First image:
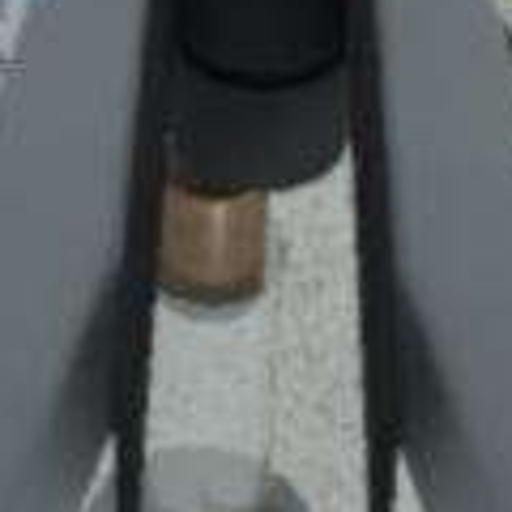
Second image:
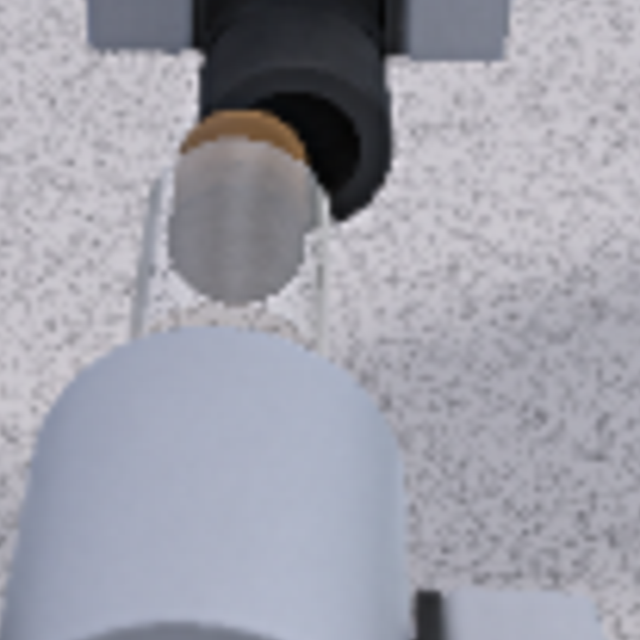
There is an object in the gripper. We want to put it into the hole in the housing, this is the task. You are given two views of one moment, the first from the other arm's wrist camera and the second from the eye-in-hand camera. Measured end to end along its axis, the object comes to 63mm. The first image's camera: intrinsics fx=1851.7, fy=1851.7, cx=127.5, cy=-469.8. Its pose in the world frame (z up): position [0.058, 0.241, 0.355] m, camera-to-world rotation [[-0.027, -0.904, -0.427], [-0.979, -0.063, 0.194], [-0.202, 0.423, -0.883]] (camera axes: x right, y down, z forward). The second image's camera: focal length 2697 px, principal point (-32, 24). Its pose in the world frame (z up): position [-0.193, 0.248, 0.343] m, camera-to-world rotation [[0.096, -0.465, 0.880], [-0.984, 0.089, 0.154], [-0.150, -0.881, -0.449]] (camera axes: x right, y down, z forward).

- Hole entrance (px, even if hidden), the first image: (259, 134)
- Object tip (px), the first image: (212, 162)
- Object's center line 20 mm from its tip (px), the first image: (206, 372)
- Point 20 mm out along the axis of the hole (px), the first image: (256, 345)
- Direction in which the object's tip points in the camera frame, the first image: [0.01, -0.93, -0.36]
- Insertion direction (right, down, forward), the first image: [-0.01, -0.93, -0.37]
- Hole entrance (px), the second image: (294, 149)
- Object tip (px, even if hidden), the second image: (241, 165)
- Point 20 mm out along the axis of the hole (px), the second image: (296, 302)
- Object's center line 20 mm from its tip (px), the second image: (229, 317)
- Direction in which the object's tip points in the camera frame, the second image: [0.13, -0.40, 0.91]
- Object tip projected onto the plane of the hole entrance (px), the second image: (242, 147)
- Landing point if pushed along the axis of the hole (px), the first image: (212, 133)
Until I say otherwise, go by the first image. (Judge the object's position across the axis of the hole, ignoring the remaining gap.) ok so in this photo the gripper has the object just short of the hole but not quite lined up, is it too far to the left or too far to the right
too far to the left
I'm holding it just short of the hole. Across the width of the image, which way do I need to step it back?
To the right.
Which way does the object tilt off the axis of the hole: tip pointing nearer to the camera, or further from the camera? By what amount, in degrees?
0.7° further
